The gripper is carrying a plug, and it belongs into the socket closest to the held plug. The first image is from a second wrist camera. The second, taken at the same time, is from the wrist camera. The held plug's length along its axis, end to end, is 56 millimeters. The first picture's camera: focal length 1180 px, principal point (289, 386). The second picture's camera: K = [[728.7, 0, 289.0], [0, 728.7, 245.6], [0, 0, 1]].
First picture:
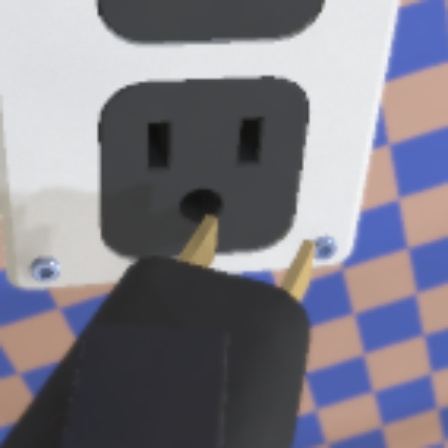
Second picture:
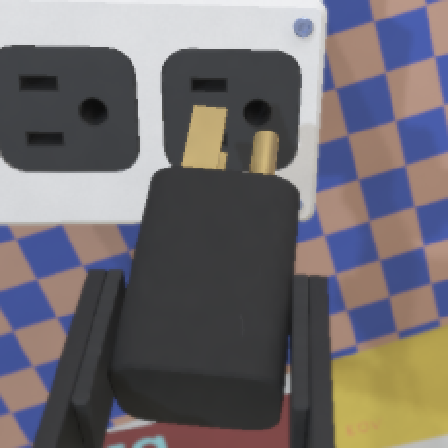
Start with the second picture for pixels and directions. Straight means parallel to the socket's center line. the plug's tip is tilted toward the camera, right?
yes
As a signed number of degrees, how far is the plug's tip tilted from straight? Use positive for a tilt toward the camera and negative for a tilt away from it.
+28°
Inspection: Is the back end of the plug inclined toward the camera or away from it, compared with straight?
The back end is inclined 28° away from the camera.
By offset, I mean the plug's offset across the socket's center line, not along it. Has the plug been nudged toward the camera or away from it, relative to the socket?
Toward it
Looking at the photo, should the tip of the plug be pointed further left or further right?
It should be pointed further left.
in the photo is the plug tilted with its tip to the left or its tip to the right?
right
